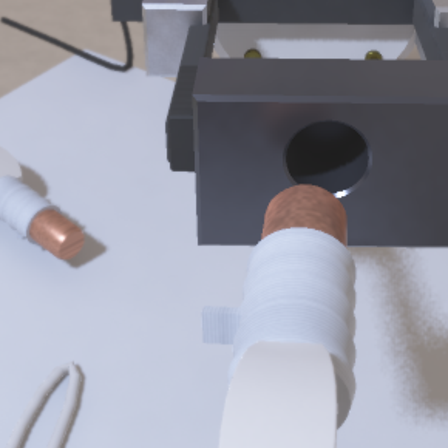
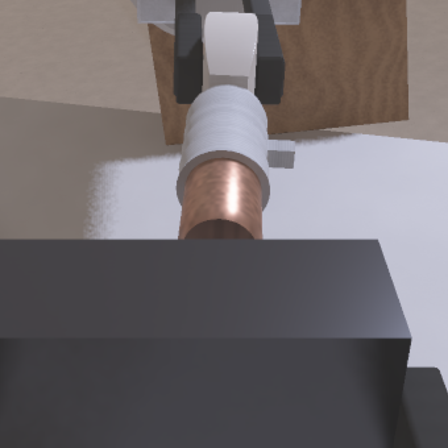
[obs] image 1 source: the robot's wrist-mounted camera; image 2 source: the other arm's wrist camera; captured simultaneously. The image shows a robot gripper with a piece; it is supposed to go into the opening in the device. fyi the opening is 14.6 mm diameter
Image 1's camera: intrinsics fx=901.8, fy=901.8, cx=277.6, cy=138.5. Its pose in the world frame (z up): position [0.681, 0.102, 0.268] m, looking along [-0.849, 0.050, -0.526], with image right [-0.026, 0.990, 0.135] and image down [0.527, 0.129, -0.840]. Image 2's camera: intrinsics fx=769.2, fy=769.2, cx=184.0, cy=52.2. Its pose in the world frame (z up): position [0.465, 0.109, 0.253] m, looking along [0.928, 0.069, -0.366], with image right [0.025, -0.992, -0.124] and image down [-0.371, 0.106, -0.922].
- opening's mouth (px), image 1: x=327, y=160
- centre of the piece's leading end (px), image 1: x=306, y=214
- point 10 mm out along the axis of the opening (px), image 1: x=330, y=189
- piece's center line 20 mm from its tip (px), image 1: x=299, y=292
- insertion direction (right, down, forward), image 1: [0.00, -0.46, 0.89]
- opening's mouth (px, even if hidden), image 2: x=194, y=305
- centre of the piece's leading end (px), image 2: x=219, y=249
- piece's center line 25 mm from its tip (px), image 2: x=224, y=160
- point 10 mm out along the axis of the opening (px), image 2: x=194, y=255
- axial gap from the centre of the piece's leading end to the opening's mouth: 14.0 mm
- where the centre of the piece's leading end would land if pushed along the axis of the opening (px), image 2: x=223, y=318
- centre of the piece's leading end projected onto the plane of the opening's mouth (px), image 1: x=304, y=171
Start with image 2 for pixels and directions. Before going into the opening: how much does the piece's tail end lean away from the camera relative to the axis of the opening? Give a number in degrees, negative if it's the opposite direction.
1
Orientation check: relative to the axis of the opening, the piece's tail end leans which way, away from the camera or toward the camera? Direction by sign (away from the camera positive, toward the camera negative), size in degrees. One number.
1
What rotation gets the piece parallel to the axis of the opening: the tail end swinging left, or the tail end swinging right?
left
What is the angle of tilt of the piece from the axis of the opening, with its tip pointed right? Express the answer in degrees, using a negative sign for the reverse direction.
-4
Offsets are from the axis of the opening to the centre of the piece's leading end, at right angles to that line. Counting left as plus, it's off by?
-3.9 mm
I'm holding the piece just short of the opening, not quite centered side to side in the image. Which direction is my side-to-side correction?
Leftward.
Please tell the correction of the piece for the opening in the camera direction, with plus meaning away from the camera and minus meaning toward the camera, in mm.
-2.5 mm
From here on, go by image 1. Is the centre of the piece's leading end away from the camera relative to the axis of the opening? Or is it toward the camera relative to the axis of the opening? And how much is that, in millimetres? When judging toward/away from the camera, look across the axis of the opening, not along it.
1.9 mm away
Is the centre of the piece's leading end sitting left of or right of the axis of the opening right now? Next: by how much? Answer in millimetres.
4.2 mm left
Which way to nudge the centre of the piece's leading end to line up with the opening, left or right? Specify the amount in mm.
4.2 mm right
